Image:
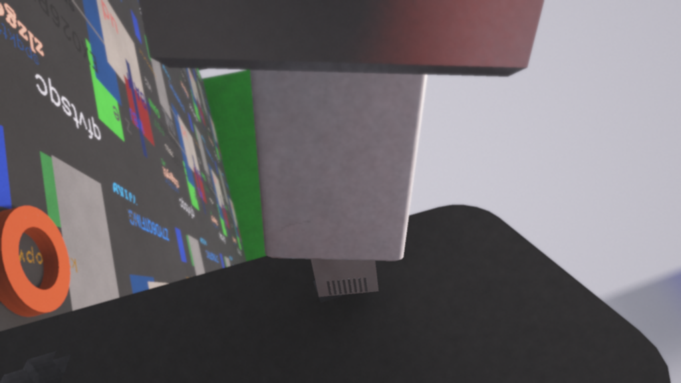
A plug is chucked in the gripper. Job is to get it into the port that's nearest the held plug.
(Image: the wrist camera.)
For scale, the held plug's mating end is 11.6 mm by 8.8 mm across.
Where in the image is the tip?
(348,283)
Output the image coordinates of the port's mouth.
(343,283)
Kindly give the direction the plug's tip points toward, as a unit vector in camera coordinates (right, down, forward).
[0.13, 0.87, 0.47]
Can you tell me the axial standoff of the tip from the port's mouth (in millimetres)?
4.2 mm
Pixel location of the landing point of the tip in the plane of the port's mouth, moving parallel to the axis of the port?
(350,298)
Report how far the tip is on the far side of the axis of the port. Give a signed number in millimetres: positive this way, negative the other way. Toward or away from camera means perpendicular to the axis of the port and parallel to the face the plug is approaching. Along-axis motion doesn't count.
-4.6
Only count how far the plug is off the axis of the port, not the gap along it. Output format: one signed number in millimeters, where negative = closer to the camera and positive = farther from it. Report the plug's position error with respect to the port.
-4.6
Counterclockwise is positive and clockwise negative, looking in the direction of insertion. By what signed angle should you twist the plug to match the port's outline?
+17°
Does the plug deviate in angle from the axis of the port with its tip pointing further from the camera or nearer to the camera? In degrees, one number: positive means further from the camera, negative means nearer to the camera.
-2
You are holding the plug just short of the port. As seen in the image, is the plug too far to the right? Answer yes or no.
Yes
